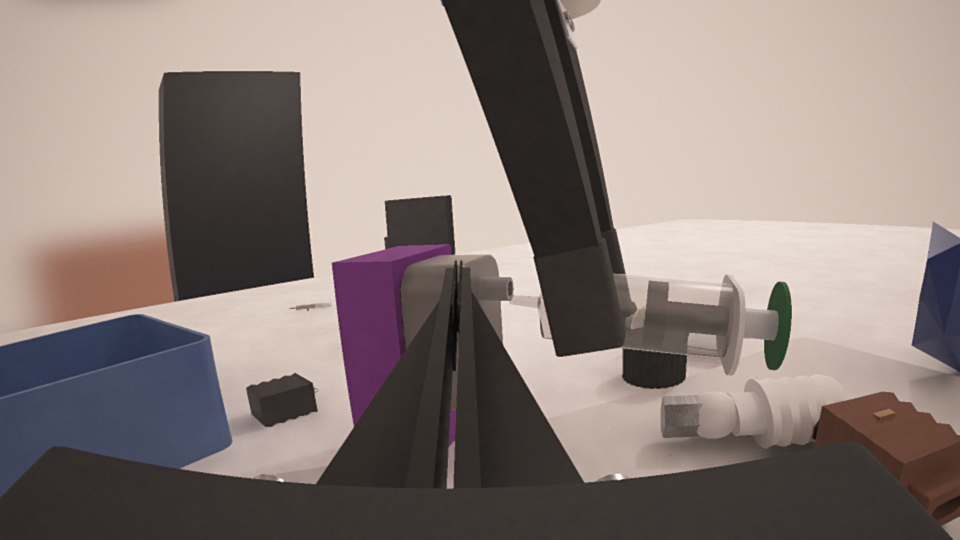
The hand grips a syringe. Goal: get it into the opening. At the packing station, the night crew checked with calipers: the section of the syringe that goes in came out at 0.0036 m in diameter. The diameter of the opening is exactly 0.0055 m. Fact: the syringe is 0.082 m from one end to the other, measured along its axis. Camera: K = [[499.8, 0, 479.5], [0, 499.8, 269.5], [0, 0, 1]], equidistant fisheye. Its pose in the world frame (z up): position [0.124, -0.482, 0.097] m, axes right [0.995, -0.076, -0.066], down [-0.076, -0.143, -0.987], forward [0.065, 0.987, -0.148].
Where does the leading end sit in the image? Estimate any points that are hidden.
(510,299)
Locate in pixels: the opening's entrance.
(510,289)
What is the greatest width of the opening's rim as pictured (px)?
16
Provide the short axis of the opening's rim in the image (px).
5
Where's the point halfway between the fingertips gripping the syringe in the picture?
(599,330)
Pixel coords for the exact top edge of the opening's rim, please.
(510,280)
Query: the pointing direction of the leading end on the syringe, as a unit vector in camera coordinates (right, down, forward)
[-0.94, -0.09, 0.34]
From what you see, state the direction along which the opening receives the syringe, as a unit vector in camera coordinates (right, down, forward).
[-0.93, 0.01, 0.36]
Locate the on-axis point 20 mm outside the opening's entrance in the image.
(569,289)
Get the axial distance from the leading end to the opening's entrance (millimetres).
3.6
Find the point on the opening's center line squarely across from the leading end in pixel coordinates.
(520,289)
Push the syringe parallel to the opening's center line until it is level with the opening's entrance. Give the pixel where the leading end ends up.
(499,299)
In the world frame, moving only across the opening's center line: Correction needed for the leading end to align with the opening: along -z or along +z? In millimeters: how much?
1.0 mm +z
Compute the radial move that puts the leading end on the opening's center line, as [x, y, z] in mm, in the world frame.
[4.8, 10.3, 1.0]
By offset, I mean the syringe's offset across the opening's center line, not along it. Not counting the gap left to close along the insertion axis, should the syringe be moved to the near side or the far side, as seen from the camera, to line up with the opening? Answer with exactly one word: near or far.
far
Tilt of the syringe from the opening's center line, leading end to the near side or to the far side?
Near side
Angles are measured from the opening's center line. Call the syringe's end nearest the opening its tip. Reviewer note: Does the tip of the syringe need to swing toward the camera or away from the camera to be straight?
The tip needs to swing 2° away from the camera.
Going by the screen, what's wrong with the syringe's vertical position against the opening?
It's low
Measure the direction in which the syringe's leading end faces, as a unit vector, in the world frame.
[-0.90, 0.41, 0.10]
